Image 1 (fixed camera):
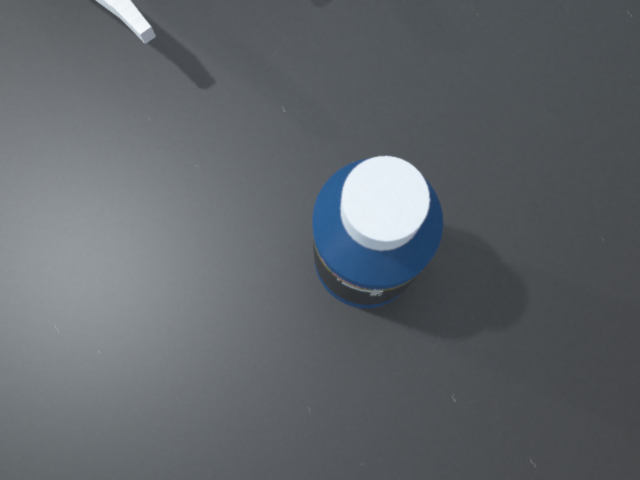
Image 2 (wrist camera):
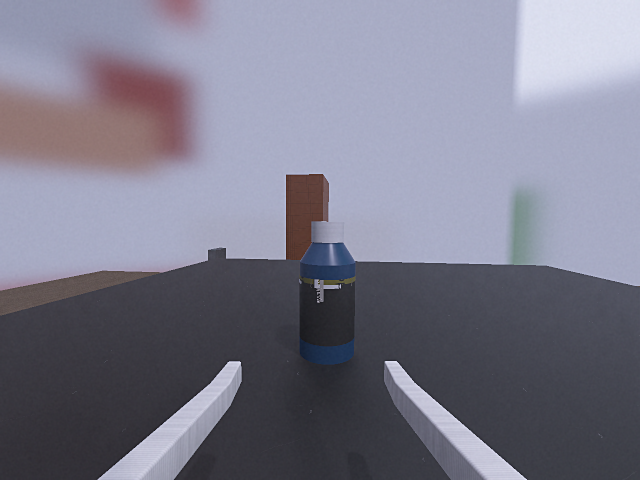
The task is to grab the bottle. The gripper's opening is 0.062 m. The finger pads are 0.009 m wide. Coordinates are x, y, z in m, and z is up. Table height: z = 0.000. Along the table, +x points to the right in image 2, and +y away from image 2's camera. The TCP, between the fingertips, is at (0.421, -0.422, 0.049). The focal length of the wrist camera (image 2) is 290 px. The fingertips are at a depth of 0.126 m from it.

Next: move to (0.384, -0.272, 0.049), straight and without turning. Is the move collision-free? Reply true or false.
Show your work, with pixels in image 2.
Path of the gripper's tip: (313, 371) to (278, 289)
Height above the table: 0.049 m to 0.049 m
After 0.106 m, a finger hits the bottle at (328, 298).
Answer: false
